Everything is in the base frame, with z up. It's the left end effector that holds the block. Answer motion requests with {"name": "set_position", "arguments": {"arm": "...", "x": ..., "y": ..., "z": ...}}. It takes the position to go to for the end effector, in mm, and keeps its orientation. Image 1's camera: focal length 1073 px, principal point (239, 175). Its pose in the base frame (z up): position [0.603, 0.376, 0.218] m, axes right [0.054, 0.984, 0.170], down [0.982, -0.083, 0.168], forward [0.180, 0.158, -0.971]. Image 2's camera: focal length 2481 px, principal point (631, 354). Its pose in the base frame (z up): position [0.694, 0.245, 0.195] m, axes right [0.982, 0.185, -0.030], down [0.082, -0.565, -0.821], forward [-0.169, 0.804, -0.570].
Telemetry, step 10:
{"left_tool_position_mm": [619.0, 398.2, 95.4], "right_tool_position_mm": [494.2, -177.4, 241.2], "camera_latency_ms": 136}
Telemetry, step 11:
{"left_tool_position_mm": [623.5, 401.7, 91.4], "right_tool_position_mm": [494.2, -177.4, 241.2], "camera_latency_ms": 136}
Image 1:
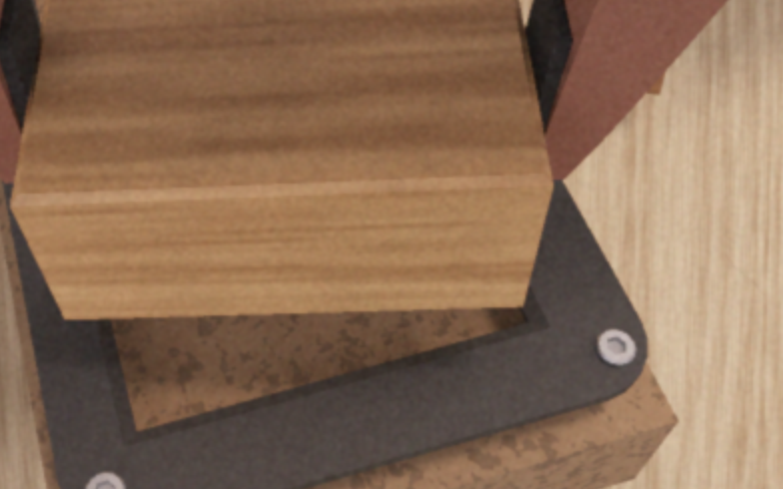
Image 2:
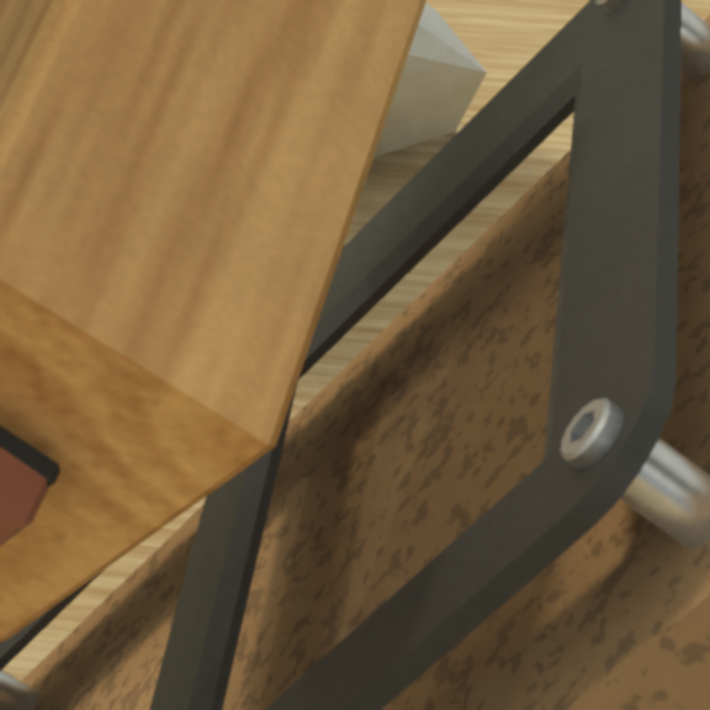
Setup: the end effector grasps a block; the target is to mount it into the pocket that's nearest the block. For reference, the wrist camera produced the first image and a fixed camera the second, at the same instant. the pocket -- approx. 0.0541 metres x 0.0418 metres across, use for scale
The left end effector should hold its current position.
{"name": "set_position", "arguments": {"arm": "left", "x": 623.5, "y": 401.7, "z": 91.4}}
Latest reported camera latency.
136 ms
